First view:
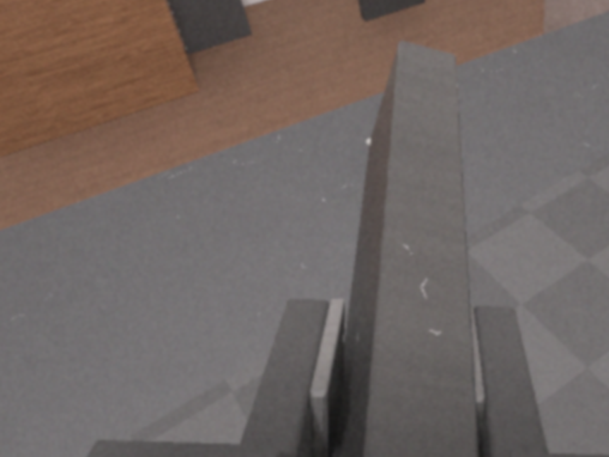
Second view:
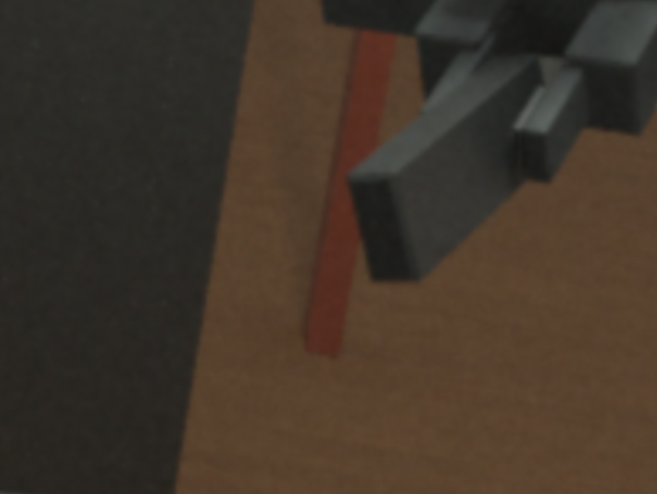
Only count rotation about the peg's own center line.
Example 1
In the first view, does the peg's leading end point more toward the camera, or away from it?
Away
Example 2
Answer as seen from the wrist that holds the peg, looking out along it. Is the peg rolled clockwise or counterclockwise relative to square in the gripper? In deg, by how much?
13.3° clockwise
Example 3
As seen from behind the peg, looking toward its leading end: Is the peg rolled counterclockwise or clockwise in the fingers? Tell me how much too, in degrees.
13.3° clockwise
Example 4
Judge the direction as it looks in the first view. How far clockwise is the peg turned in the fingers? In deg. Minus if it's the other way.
13.3
